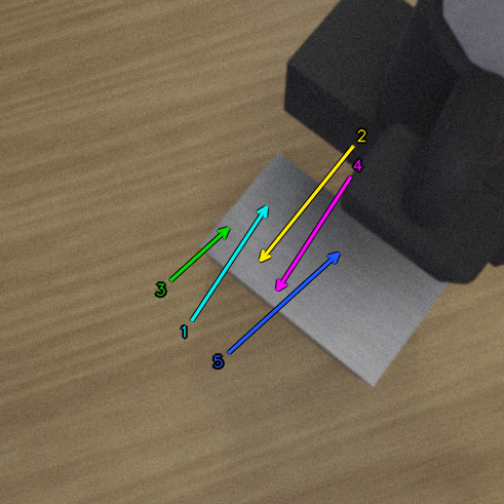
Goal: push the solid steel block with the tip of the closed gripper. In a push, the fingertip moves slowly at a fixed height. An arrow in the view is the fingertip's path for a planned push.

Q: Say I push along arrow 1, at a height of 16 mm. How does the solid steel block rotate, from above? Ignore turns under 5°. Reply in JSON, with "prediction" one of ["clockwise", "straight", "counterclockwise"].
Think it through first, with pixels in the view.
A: The push goes from (192, 320) to (266, 207).
In the view, it goes mostly up.
The center of mass is at (318, 270).
The push's line passes left of the center of mass.
Pushing up, left of the center of mass, turns it clockwise.
Answer: {"prediction": "clockwise"}
